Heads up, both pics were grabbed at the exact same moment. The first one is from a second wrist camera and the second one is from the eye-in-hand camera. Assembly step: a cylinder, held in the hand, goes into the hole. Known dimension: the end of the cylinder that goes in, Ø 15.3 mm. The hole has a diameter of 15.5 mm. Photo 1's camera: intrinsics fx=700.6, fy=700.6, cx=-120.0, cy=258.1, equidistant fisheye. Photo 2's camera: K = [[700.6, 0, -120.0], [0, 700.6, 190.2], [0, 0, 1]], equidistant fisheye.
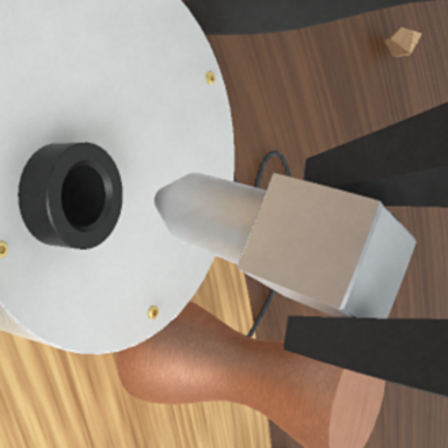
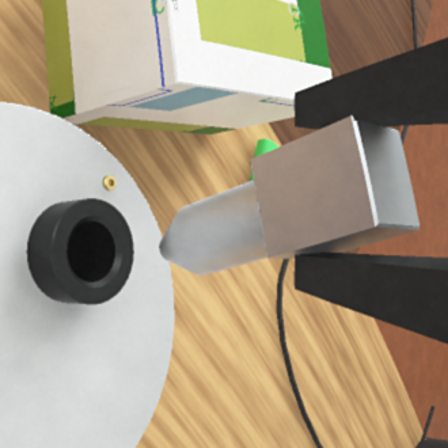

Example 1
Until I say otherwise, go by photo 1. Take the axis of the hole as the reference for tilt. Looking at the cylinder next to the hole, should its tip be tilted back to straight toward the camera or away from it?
Its tip should be tilted back toward the camera.

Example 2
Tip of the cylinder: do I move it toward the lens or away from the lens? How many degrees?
Toward the lens, 6°

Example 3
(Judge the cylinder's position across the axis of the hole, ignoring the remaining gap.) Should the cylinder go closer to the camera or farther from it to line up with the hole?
Farther

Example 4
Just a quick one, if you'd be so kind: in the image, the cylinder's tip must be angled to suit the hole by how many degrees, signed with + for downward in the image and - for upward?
+10°

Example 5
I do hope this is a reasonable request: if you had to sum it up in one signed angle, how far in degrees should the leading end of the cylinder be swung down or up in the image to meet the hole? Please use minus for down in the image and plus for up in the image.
-10°
